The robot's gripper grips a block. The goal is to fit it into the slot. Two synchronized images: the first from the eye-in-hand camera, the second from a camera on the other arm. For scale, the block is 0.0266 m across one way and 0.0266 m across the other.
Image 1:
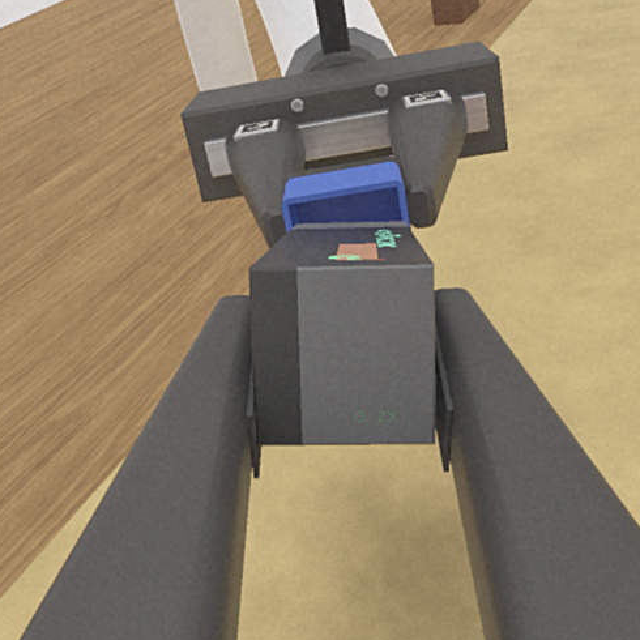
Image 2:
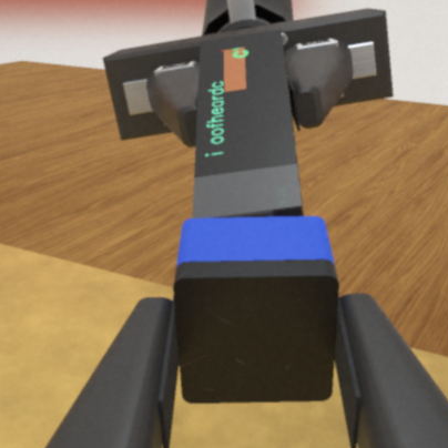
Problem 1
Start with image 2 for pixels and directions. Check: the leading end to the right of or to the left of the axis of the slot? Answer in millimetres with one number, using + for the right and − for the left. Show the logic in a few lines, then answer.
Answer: Leading end at [254, 252], slot at [254, 278]
Gap along the axis ≈ 15.2 mm
Pushed straight in, it lands at [256, 285]
Its miss has a component of 1.4 px to the right
Scale that way ≈ 4.28 px/mm
Offset = 1.4 / 4.28 = 0.3 mm
=> 0.3

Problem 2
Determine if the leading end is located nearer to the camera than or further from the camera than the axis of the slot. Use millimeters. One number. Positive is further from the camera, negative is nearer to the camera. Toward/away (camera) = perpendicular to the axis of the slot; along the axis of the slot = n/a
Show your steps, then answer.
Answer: Image 2: leading end at [254, 252], slot at [254, 278]
Image 1: leading end at [352, 275], slot at [351, 246]
Let g be the gap along the axis, d the offset away from image 2's camera, and s the offset to the right in image 2
s ≈ 0.3 mm
In image 2 it looks 6.6 mm out along the axis: 0.54 g - 0.84 d = 6.6
In image 1 it looks 7.2 mm out along the axis: 0.36 g + 0.93 d + 0.09 s = 7.2
Solving: g = 15.1 mm, d = 1.9 mm
=> 1.9

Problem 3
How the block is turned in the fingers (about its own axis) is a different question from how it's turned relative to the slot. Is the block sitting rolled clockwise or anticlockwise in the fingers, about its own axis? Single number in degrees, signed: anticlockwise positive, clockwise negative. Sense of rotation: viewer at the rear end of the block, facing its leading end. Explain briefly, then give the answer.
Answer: Across its leading end, its midline runs from [204, 258] to [305, 245]
Square in the fingers, that would run from [204, 258] to [305, 246]
So it's rolled about 1° clockwise
=> -1

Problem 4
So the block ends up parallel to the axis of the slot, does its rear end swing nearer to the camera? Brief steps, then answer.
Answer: Leading end at [254, 252]
50 mm back along its center line: [249, 134]
If it were straight, that would be at [251, 171]
The difference has a component of 39.3 px nearer to the camera
At about 3.02 px/mm, that's 39.3 / 3.02 = 13.0 mm
Its rear end leans asin(13.0 / 50) = 15° that way, so its leading end points further from the camera
=> no

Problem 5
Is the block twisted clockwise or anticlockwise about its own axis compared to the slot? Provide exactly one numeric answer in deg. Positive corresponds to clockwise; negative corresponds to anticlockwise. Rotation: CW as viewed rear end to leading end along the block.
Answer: 8

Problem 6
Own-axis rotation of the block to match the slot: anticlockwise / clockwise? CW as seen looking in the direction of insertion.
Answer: anticlockwise

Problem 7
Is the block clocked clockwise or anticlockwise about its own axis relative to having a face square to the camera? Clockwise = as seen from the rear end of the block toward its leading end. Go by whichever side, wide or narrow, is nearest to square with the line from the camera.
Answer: clockwise

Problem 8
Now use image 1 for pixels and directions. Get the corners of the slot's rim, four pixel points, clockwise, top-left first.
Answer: [287, 204], [397, 186], [412, 287], [308, 303]

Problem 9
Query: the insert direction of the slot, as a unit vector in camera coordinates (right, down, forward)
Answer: [0.01, -0.38, 0.92]

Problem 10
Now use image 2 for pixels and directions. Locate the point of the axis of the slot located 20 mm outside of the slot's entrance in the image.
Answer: [252, 236]

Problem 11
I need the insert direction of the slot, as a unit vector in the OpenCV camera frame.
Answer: [0.01, 0.50, -0.86]

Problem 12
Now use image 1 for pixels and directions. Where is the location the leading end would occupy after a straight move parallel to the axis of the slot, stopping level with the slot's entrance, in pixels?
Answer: [351, 253]

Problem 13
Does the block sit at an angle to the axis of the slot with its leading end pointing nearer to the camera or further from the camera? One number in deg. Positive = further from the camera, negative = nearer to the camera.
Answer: 15

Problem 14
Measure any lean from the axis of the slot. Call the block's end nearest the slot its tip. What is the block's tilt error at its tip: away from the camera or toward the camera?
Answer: The tip is off by 15° away from the camera.
